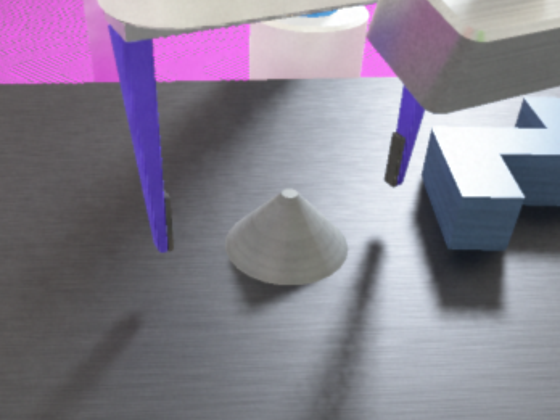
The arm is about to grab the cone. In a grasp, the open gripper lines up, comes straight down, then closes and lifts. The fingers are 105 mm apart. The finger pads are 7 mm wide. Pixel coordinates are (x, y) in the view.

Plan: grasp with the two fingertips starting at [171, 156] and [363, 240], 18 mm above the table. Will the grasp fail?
Yes
